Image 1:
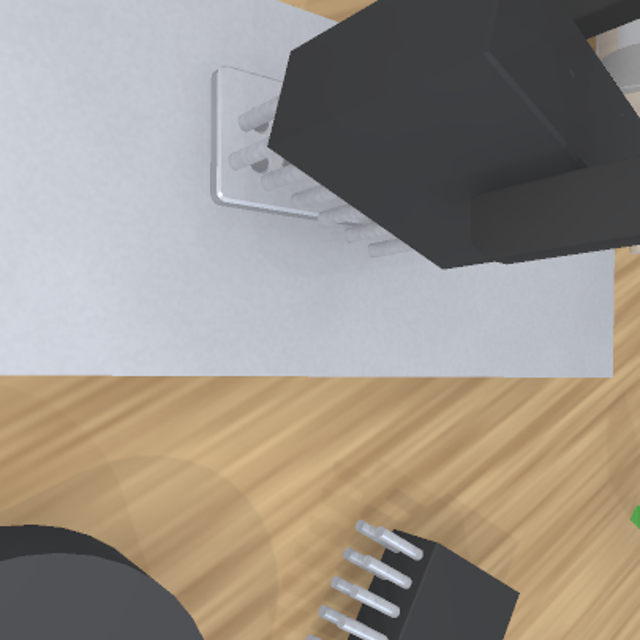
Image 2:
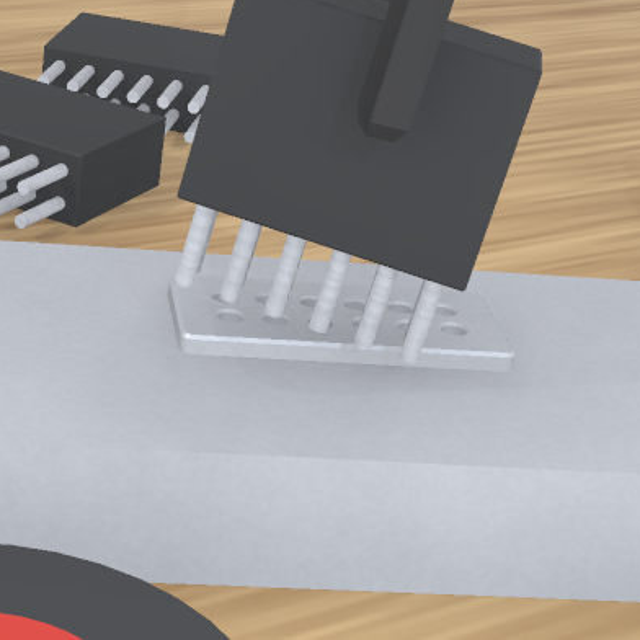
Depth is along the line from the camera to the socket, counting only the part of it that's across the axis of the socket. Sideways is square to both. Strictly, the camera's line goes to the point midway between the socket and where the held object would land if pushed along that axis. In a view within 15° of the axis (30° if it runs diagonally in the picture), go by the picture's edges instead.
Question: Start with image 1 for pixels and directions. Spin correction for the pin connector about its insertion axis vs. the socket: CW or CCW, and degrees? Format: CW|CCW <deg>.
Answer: CCW 17
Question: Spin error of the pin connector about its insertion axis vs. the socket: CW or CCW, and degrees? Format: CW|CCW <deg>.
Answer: CW 17
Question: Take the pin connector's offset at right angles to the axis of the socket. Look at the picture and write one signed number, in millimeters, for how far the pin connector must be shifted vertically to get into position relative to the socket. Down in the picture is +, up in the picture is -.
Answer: -2.8 mm
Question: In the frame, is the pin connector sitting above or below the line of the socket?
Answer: Below
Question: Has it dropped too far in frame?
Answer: Yes
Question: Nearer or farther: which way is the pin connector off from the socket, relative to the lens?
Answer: Nearer
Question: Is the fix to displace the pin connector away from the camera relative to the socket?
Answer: Yes
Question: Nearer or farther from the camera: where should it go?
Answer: farther
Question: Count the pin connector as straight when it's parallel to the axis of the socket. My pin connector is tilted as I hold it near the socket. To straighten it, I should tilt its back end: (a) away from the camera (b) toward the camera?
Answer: b
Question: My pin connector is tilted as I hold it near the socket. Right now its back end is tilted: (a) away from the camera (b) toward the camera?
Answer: a
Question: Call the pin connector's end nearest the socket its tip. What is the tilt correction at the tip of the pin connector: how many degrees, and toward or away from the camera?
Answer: 9° away from the camera
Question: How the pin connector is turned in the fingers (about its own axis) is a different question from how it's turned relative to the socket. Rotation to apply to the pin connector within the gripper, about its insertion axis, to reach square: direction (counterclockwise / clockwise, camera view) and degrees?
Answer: counterclockwise, 17°
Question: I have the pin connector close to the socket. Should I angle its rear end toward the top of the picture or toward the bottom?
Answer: Top
